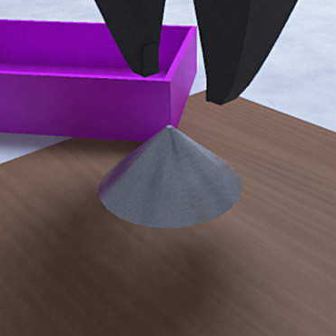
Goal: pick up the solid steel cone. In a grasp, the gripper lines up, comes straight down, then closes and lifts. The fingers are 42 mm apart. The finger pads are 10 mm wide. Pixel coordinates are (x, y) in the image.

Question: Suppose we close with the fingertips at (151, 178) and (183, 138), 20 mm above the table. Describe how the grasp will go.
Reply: A finger hits the solid steel cone on the way in.
